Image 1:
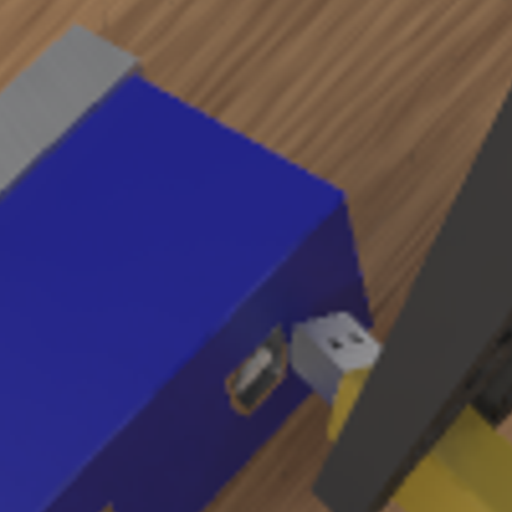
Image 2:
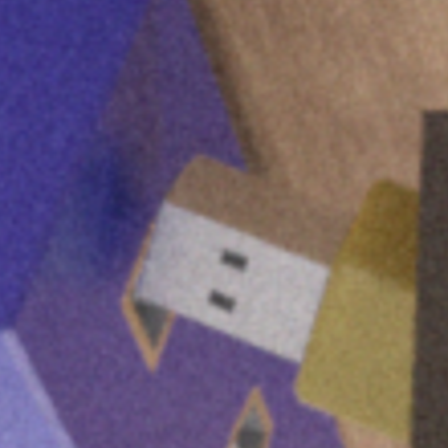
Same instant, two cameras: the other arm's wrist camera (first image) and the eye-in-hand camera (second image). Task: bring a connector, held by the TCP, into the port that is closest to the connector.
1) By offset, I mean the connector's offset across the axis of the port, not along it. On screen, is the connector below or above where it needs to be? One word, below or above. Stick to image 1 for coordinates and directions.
above
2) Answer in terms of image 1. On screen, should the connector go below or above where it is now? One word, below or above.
below
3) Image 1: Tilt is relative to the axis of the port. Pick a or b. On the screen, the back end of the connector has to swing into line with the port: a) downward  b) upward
b
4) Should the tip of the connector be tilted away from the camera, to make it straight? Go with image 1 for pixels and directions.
No
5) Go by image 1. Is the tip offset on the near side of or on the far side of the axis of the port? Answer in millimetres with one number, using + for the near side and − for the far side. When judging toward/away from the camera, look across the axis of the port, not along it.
-4
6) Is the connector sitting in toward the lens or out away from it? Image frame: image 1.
out
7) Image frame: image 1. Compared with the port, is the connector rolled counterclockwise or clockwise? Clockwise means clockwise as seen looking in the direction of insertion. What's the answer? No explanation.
clockwise
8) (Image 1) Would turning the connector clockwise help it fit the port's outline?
No.
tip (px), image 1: x=313, y=339
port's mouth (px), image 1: x=258, y=375
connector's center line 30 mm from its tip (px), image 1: x=458, y=478
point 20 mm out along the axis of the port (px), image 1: x=382, y=448
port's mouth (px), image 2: x=161, y=273
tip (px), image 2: x=166, y=215
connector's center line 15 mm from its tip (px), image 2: x=376, y=301
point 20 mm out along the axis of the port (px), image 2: x=438, y=341
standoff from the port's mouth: 2 mm
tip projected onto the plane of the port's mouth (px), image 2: x=139, y=208
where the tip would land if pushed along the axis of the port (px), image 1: x=301, y=332
